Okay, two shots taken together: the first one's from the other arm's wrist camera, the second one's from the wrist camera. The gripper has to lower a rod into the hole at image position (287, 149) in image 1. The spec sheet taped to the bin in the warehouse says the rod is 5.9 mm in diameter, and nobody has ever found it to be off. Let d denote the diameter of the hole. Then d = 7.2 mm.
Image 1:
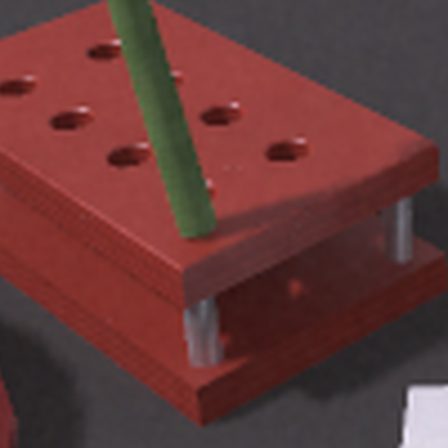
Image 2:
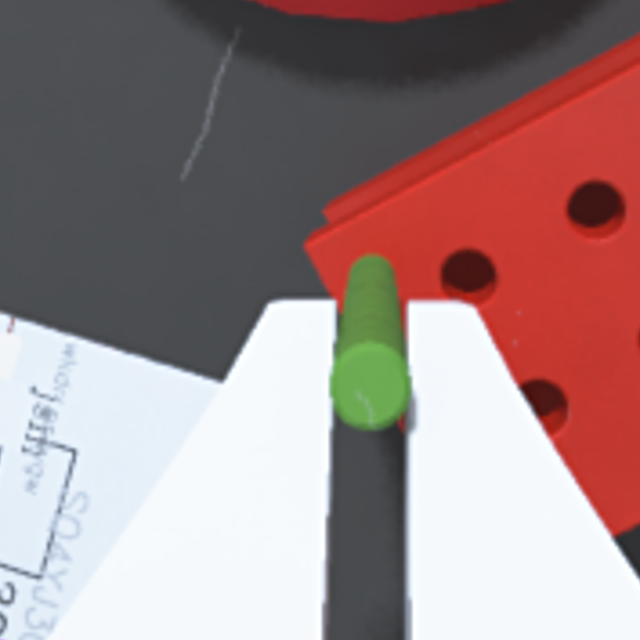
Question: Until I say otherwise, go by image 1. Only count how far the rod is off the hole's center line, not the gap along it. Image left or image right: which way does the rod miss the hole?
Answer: Image left
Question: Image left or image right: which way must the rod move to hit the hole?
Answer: Image right
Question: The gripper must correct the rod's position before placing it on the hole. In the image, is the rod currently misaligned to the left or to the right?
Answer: To the left
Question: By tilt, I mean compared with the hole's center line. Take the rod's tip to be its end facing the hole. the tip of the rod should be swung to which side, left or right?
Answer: left
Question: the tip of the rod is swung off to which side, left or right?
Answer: right
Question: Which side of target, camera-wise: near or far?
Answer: Near.
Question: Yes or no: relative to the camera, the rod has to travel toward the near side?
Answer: No
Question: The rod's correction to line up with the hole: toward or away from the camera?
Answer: Away
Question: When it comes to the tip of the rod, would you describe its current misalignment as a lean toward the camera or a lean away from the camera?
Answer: Toward
